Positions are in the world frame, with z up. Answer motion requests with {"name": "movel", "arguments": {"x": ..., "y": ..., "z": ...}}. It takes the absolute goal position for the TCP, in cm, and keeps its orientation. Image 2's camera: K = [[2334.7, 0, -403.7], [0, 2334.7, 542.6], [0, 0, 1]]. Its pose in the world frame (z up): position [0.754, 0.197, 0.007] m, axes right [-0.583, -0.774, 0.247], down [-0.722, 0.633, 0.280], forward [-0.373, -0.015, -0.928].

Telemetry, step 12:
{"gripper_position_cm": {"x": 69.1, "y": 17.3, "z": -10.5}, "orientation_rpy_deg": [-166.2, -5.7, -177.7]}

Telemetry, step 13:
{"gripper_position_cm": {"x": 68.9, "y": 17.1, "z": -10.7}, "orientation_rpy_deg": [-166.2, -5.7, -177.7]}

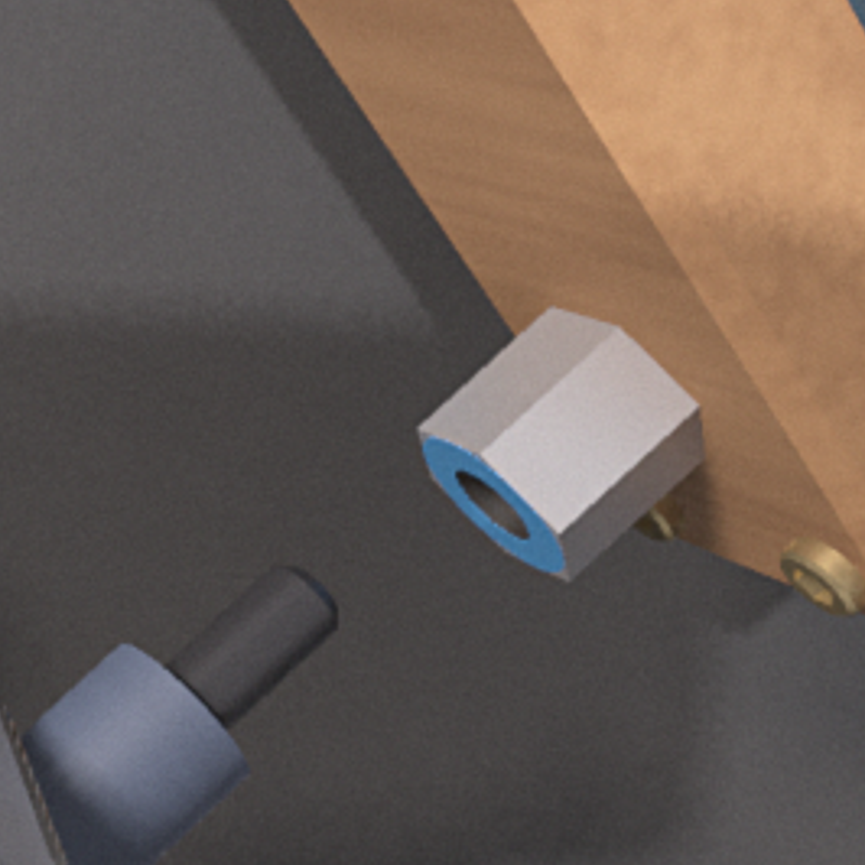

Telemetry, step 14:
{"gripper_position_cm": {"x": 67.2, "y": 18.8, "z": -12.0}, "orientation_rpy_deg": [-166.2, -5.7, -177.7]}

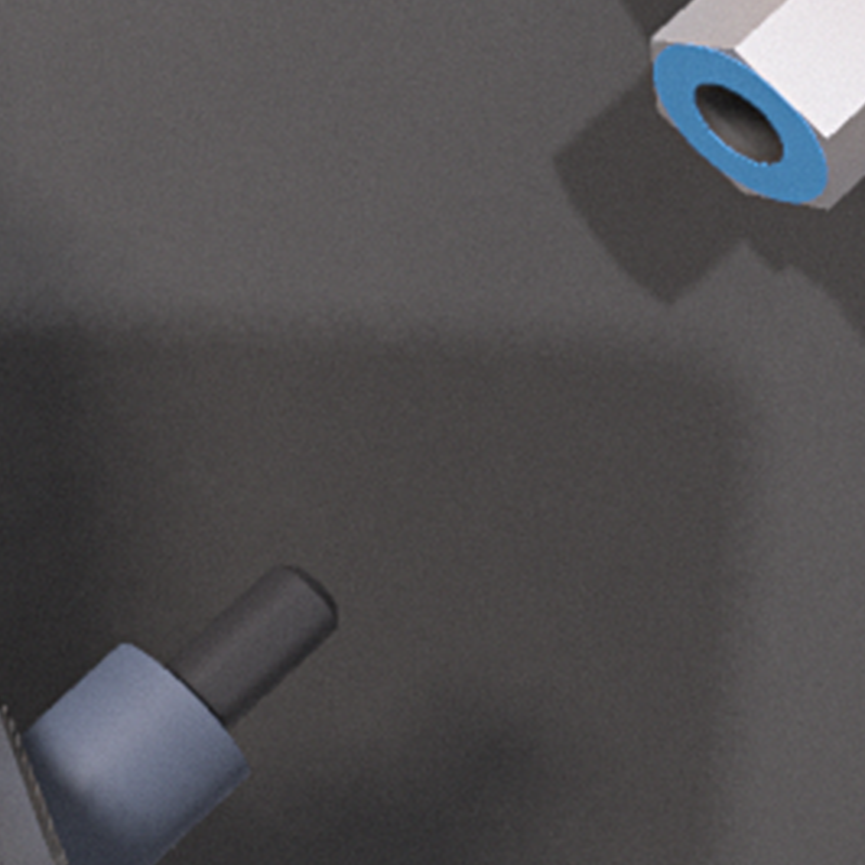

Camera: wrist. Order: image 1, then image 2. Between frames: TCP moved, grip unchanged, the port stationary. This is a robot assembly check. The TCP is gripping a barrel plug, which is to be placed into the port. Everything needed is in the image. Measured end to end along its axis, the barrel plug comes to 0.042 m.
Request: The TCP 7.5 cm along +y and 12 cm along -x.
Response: {"name": "movel", "arguments": {"x": 55.2, "y": 26.3, "z": -12.0}}
